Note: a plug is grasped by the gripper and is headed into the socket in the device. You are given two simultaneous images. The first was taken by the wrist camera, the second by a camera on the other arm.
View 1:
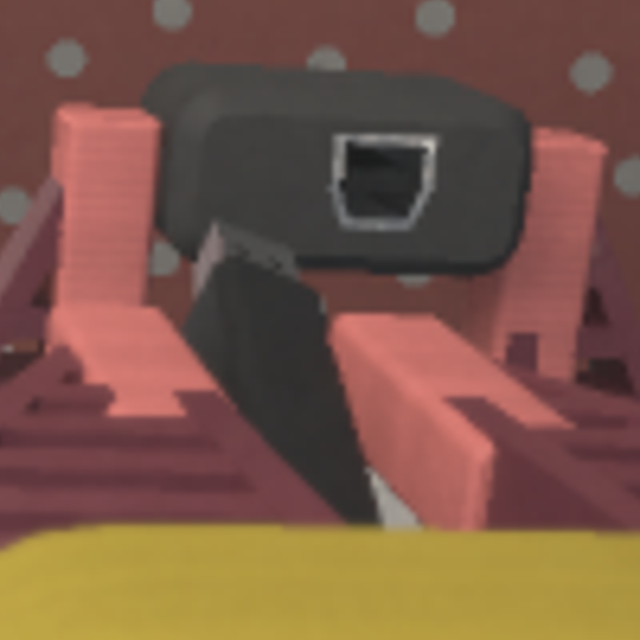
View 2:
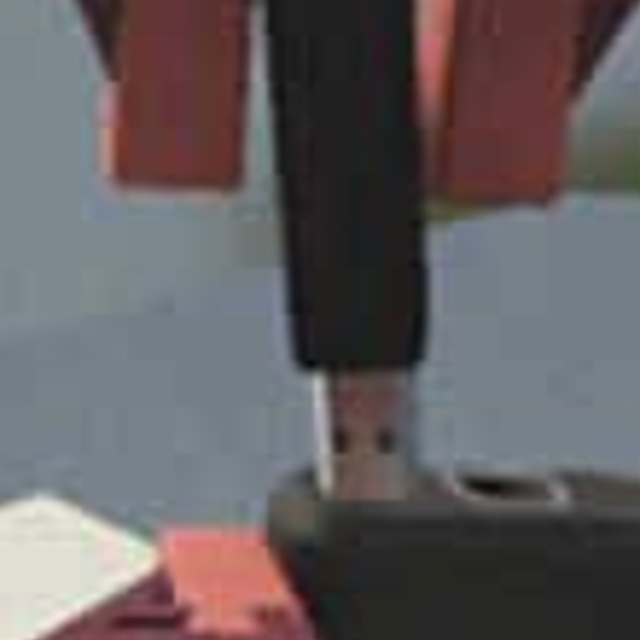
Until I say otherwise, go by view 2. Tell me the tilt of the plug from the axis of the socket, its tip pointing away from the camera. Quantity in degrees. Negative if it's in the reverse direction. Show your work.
If it were straight, the plug would be seen about 74° from end-on
It's seen about 63° from end-on
Its tail end leans 74 - 63 = 11° nearer to the camera, so its tip points further from the camera
Answer: 11
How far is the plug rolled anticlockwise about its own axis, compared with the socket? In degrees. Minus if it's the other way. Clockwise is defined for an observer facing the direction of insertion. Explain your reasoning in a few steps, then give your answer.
Across its tip, its midline runs from [322, 483] to [420, 483]
Matched to the socket, that would run from [323, 490] to [419, 476]
So it's rolled about 18° clockwise
Answer: -18
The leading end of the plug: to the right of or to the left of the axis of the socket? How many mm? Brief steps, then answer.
Tip at [371, 483], socket at [508, 489]
Gap along the axis ≈ 2.8 mm
Pushed straight in, it lands at [368, 515]
Its miss has a component of 136.5 px to the left
Scale that way ≈ 11.9 px/mm
Offset = 136.5 / 11.9 = 11.5 mm
Answer: left, 11.5 mm
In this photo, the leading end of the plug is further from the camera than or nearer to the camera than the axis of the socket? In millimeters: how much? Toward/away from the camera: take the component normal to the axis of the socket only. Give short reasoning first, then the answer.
View 2: tip at [371, 483], socket at [508, 489]
View 1: tip at [237, 265], socket at [381, 182]
Let g be the gap along the axis, d the offset away from view 2's camera, and s the offset to the right in view 2
s ≈ -11.5 mm
In view 2 it looks -0.8 mm out along the axis: 0.96 g + 0.28 d + 0.01 s = -0.8
In view 1 it looks 14.3 mm across the axis (down is positive): -0.98 d - 0.2 s = 14.3
Solving: g = 2.9 mm, d = -12.2 mm
Answer: nearer, 12.2 mm
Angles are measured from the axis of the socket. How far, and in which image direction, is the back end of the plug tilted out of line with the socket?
7° to the left
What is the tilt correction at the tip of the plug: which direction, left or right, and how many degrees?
Left, 7°
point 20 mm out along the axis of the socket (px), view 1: [462, 233]
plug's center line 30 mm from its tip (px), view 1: [265, 415]
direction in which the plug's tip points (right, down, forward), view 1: [0.09, -0.37, 0.93]
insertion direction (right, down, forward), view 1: [-0.10, -0.23, 0.97]
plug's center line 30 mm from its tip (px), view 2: [348, 123]
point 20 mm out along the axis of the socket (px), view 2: [534, 265]
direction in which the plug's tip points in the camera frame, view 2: [0.11, 0.91, 0.40]
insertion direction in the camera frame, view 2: [-0.06, 0.97, 0.24]
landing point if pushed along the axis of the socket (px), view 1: [229, 257]
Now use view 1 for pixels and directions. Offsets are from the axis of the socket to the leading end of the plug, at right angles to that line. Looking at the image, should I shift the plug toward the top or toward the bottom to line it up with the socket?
Shift it toward the top of the image.
